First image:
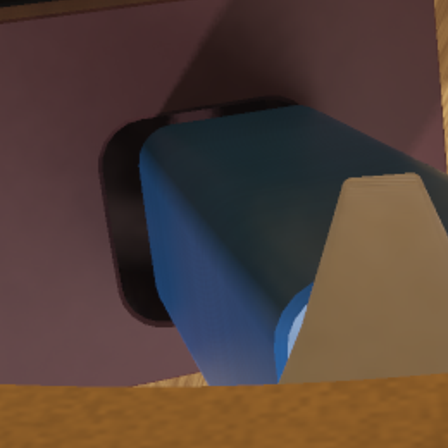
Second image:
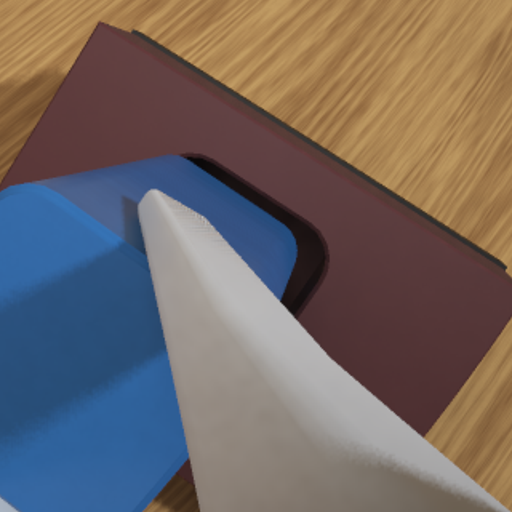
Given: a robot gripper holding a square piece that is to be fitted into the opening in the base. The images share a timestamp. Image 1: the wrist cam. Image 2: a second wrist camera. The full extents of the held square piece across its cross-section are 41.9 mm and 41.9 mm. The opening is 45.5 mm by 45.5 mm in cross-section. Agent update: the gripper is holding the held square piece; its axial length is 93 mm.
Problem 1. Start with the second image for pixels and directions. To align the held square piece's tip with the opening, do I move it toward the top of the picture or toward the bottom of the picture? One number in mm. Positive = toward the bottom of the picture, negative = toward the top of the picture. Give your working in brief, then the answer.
Leading end at [185, 264], opening at [205, 274]
Gap along the axis ≈ 1.1 mm
Pushed straight in, it lands at [186, 263]
Its miss has a component of 10.5 px toward the top of the picture
Scale that way ≈ 4.16 px/mm
Offset = 10.5 / 4.16 = 2.5 mm
So: 2.5
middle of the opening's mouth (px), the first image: [218, 214]
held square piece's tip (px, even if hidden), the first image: [242, 209]
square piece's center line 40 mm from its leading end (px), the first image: [306, 271]
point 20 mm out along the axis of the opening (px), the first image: [243, 242]
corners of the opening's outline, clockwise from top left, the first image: [96, 127], [307, 93], [328, 288], [130, 331]
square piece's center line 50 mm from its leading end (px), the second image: [132, 310]
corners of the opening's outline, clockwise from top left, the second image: [178, 141], [341, 247], [229, 402], [77, 296]
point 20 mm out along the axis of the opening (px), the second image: [189, 291]
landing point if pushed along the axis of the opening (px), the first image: [241, 207]
